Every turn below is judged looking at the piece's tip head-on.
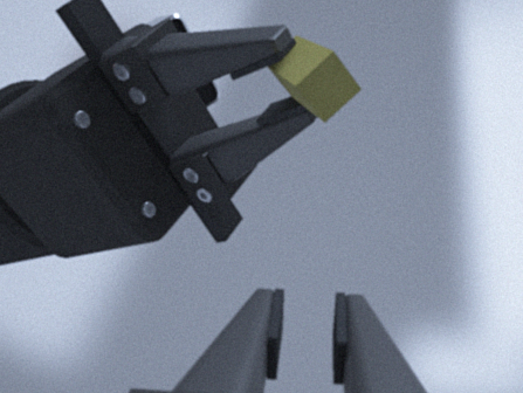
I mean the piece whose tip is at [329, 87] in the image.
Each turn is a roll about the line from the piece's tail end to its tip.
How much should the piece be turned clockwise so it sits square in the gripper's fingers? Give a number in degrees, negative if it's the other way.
11

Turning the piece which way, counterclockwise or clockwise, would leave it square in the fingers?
clockwise
